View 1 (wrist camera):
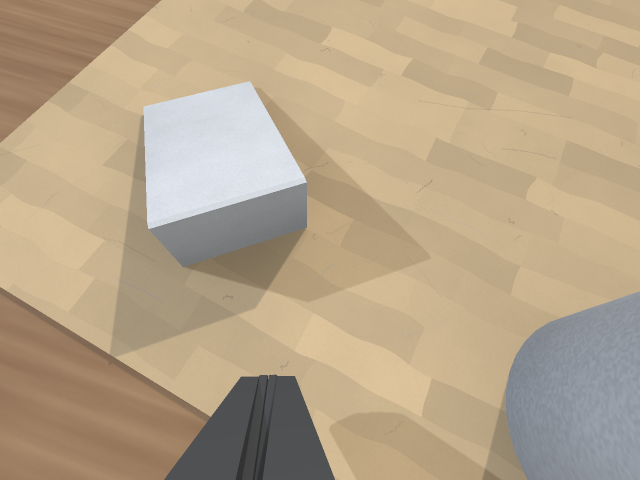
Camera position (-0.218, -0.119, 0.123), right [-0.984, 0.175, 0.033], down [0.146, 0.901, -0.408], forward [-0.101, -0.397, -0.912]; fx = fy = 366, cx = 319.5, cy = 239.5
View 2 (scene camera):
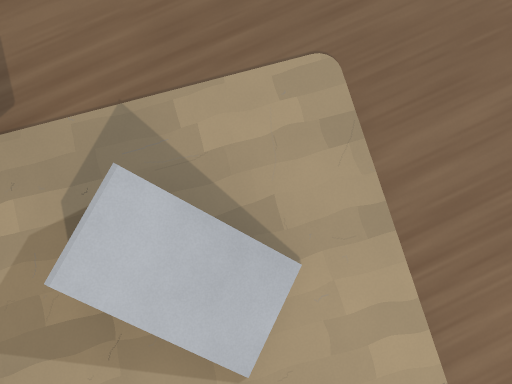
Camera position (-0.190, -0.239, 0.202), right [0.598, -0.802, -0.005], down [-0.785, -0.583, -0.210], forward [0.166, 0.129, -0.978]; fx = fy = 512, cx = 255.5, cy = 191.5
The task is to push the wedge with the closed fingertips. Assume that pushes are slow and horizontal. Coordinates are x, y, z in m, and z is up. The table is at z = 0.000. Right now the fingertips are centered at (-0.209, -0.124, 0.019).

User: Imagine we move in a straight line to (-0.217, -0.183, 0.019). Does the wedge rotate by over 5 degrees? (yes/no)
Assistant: yes
